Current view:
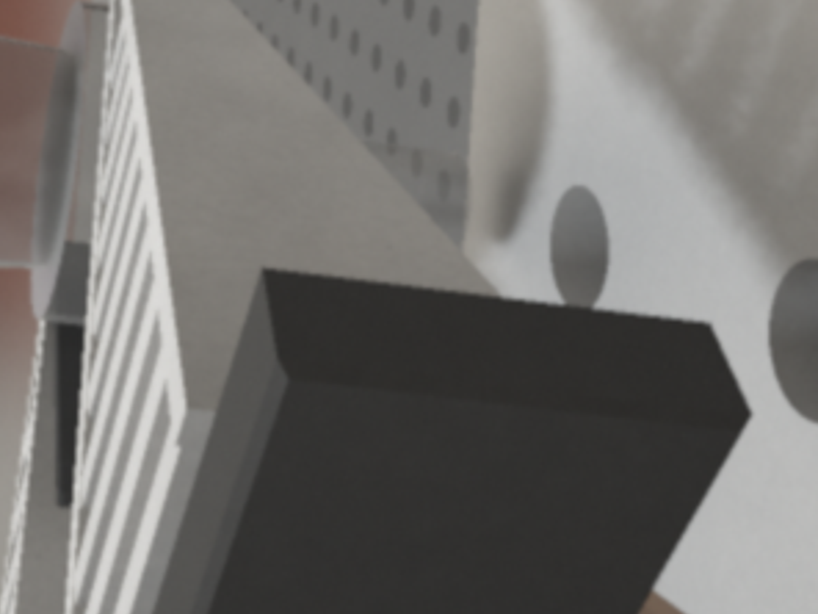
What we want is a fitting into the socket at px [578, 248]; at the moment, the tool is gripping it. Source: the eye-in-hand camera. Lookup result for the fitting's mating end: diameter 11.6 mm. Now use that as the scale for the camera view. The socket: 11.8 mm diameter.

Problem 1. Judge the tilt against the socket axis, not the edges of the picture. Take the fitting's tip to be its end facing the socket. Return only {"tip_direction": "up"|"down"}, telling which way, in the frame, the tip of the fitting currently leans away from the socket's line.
{"tip_direction": "down"}
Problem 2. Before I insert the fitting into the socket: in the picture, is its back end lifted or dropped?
Lifted
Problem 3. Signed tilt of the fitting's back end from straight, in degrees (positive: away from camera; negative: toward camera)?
+3°
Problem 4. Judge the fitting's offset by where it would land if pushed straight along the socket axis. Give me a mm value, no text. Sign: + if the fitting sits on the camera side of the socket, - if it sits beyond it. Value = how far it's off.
-16.4
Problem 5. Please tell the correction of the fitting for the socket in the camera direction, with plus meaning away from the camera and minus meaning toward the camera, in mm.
-16.4 mm
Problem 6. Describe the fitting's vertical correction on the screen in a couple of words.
Move it down
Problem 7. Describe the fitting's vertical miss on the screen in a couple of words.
Too far up
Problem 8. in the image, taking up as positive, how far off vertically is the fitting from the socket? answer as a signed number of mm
+3.6 mm
